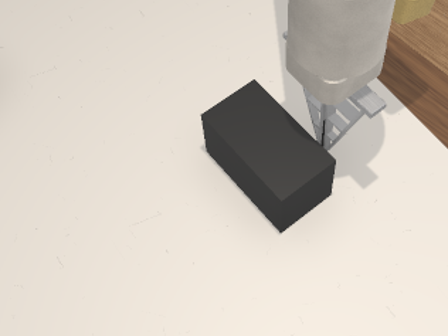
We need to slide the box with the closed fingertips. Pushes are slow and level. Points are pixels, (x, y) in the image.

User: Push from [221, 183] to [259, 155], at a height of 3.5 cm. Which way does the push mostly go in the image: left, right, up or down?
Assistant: right

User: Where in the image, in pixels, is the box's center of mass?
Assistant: [267, 155]

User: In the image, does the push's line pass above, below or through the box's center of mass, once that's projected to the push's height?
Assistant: Through it

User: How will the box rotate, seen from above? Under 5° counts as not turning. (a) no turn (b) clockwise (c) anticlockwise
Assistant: a
